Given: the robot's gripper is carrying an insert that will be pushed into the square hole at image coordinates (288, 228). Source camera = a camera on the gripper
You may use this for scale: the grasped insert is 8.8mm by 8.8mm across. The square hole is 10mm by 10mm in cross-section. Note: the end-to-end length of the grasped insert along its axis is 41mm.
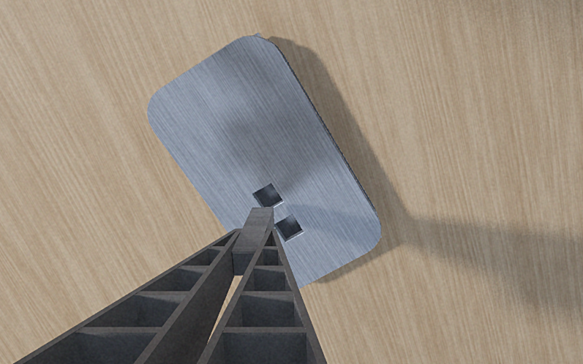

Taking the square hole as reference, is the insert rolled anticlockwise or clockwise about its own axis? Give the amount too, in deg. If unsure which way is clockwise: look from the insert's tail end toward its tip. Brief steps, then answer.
Across its tip, its midline runs from (254, 216) to (272, 216)
Matched to the square hole, that would run from (256, 220) to (271, 211)
So it's rolled about 30° clockwise
Answer: 30° clockwise

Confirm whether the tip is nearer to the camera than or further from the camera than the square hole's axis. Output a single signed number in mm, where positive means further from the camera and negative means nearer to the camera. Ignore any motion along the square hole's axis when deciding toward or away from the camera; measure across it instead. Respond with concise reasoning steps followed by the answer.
Tip at (263, 216), square hole at (288, 228)
Gap along the axis ≈ 11.3 mm
Pushed straight in, it lands at (267, 206)
Its miss has a component of 15.6 px nearer to the camera
Scale that way ≈ 2.04 px/mm
Offset = 15.6 / 2.04 = 7.6 mm
Answer: -7.6

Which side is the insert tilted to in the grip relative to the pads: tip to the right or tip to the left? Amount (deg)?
1° left
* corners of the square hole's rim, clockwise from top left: (273, 225), (292, 214), (303, 232), (285, 242)
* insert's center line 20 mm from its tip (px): (256, 236)
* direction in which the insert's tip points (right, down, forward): [-0.02, -0.30, 0.95]
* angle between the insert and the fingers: 2°
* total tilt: 0°
